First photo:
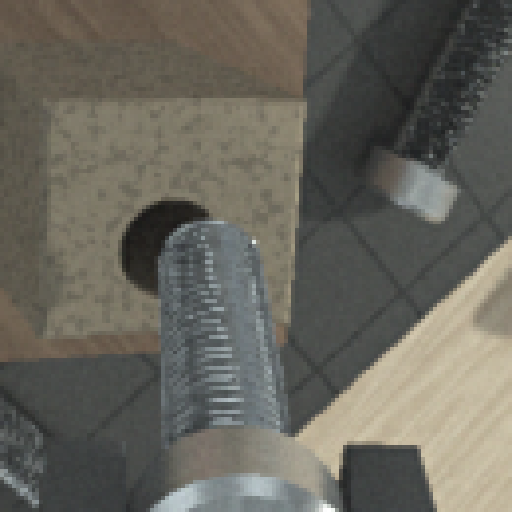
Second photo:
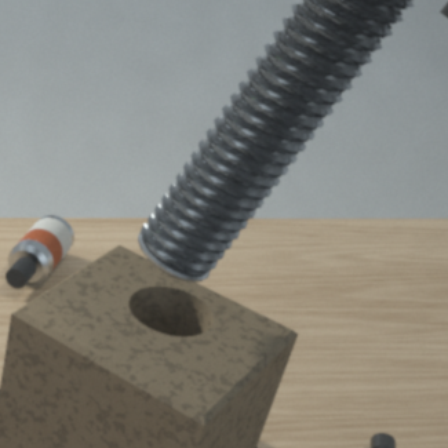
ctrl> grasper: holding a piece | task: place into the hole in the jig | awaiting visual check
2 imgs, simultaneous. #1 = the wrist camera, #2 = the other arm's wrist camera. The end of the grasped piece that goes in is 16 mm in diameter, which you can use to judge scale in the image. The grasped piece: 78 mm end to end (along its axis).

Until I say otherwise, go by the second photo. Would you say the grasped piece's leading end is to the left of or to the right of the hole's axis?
left
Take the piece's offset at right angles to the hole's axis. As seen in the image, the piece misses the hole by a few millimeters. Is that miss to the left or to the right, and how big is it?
To the left, 3 mm
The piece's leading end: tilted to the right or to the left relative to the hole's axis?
left
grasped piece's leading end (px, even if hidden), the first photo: (210,263)
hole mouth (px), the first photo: (170,249)
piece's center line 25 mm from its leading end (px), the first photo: (217,342)
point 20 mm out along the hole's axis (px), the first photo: (211,285)
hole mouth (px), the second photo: (170,310)
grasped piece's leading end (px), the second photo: (171,256)
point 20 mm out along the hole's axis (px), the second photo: (193,226)
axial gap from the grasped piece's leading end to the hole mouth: 0.012 m
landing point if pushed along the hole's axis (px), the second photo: (158,307)
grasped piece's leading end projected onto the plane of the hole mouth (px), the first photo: (184,242)
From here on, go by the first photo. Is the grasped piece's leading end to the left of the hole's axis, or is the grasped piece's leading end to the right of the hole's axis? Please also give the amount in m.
right, 0.002 m
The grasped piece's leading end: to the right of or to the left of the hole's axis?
right
